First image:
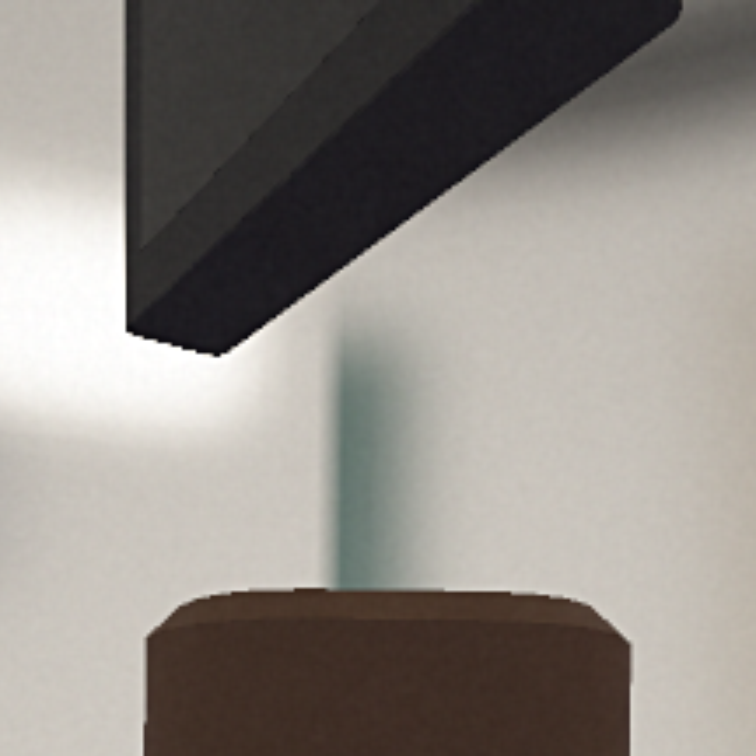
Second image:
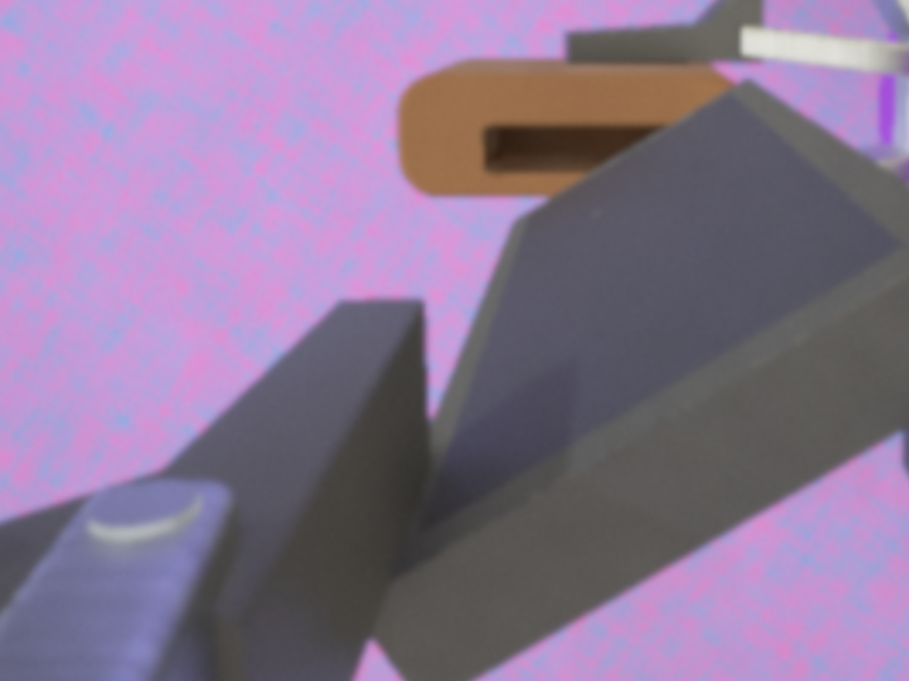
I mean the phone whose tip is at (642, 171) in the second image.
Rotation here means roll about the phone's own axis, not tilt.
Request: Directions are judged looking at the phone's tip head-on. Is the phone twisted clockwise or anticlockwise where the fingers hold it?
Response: clockwise
